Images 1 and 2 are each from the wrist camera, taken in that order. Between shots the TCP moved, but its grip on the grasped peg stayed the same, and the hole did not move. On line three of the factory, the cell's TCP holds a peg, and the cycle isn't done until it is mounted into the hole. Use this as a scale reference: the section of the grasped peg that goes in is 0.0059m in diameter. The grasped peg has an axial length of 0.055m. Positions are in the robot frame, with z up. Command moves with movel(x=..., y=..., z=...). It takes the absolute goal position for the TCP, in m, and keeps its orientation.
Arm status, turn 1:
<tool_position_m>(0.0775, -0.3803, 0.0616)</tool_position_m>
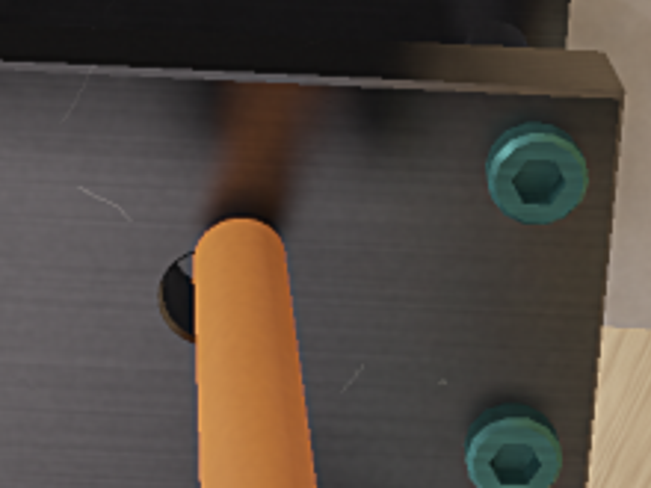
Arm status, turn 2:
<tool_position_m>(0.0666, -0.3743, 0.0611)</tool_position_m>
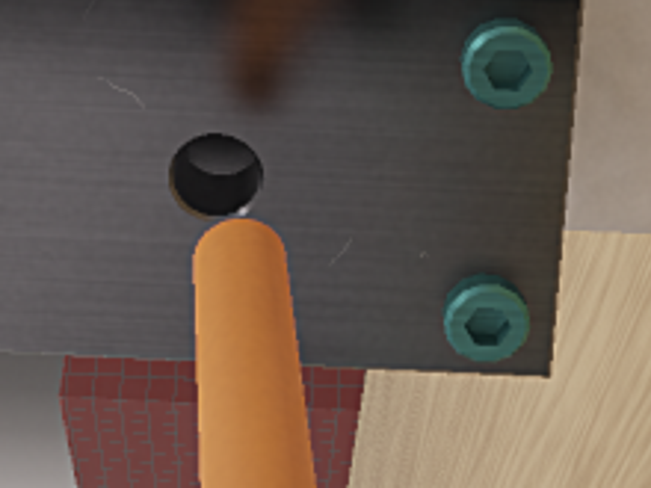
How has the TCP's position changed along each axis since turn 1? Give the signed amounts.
(-0.0109, 0.0060, -0.0005)
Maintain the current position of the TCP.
movel(x=0.0666, y=-0.3743, z=0.0611)
